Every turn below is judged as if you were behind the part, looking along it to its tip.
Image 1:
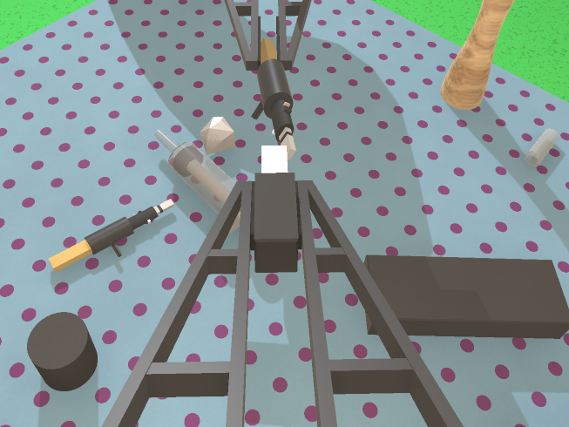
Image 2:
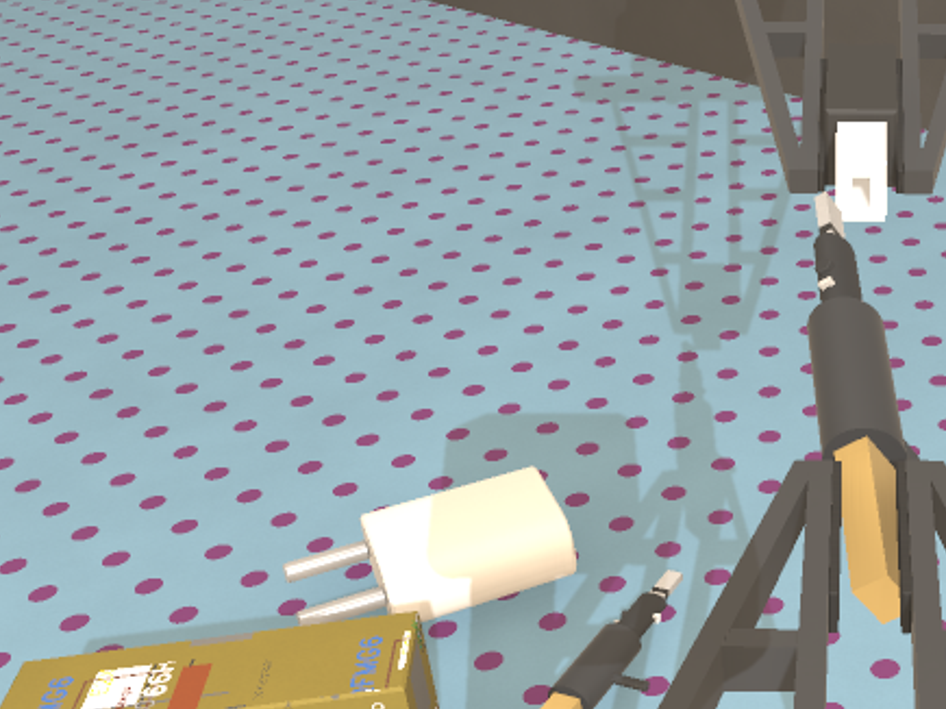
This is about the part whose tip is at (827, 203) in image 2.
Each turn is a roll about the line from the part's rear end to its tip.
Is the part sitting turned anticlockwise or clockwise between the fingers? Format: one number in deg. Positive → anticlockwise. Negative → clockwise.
30
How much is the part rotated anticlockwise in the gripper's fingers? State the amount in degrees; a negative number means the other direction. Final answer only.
30
